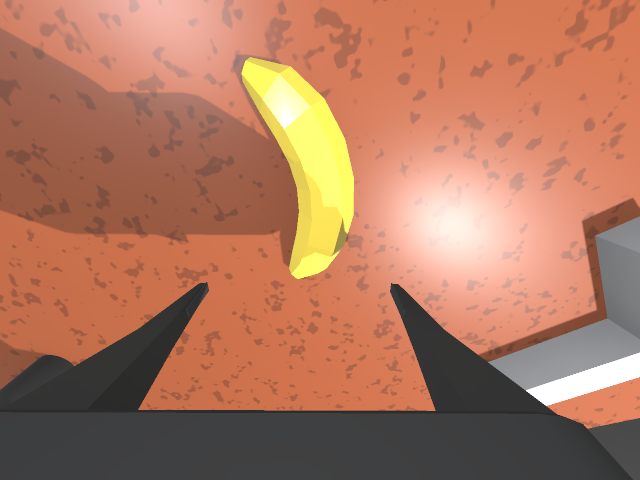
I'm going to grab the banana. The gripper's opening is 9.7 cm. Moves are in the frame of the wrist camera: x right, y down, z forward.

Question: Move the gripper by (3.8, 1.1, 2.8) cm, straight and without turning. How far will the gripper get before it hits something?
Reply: All the way
